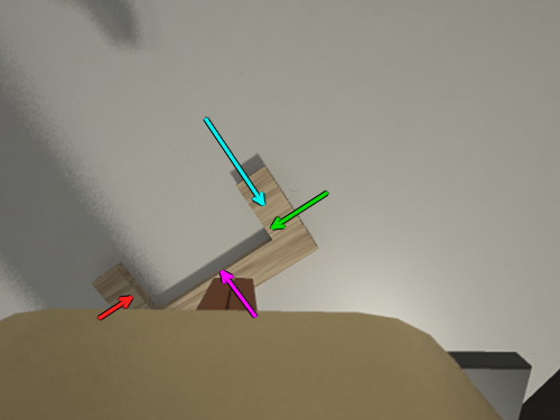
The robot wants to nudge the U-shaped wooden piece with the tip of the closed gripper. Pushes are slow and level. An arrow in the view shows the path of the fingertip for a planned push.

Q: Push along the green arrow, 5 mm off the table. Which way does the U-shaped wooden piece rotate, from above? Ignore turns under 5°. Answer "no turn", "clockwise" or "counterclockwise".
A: no turn
